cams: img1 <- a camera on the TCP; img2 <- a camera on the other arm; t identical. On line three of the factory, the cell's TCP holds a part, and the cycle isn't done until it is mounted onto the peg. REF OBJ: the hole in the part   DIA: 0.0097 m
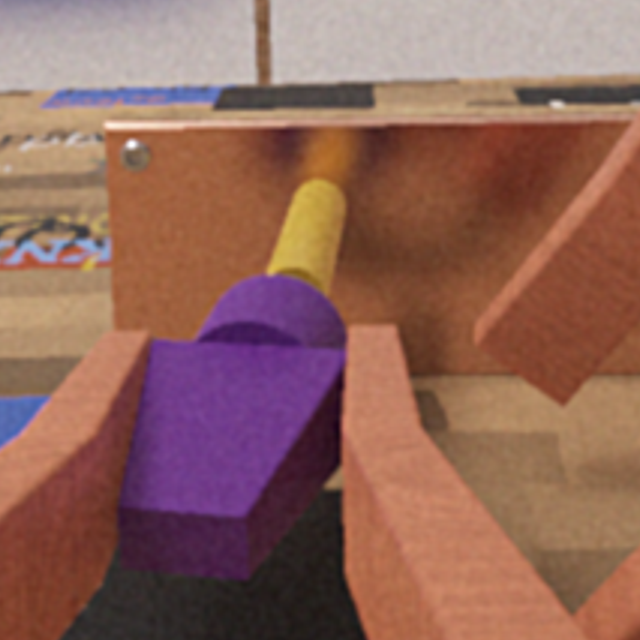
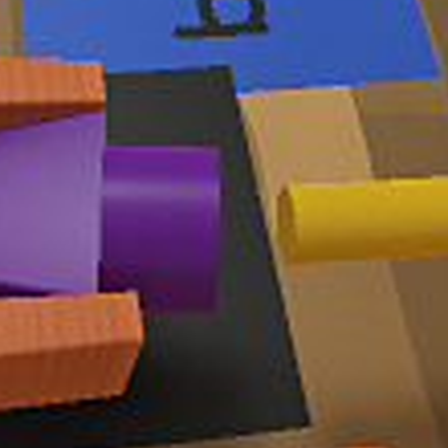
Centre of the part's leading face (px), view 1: (278, 342)
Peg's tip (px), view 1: (293, 299)
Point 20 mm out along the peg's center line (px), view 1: (275, 361)
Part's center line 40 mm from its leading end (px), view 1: (184, 537)
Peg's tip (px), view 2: (285, 225)
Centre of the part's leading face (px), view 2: (216, 231)
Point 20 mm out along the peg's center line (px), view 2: (109, 233)
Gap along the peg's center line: 7.4 mm
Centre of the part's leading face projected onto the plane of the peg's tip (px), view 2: (279, 228)
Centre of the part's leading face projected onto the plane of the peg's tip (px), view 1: (284, 320)
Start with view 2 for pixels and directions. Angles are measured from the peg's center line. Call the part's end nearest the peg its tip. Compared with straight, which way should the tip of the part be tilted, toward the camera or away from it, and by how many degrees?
Away from the camera, 8°
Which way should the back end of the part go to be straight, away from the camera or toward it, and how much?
Toward the camera, 8 degrees.
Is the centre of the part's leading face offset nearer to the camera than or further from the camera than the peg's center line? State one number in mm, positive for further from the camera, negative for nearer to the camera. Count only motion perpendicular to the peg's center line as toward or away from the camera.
3.1
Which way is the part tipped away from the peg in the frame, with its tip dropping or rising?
dropping
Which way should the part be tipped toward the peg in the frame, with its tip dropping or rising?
rising
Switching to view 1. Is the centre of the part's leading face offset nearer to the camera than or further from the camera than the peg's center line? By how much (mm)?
Further, 3.1 mm
